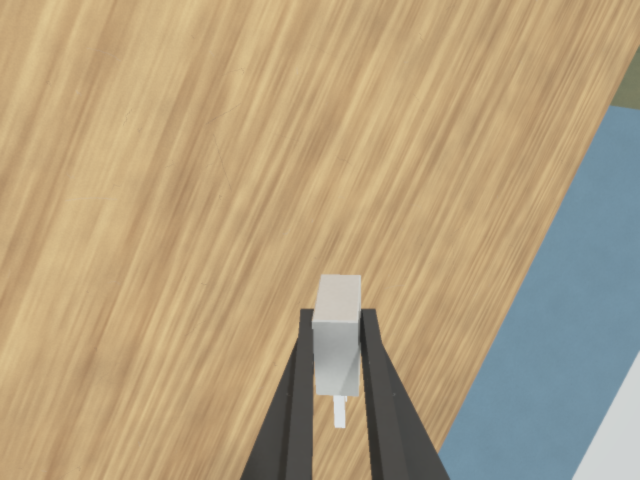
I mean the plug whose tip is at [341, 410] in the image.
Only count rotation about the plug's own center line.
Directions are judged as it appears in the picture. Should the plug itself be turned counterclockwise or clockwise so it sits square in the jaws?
counterclockwise
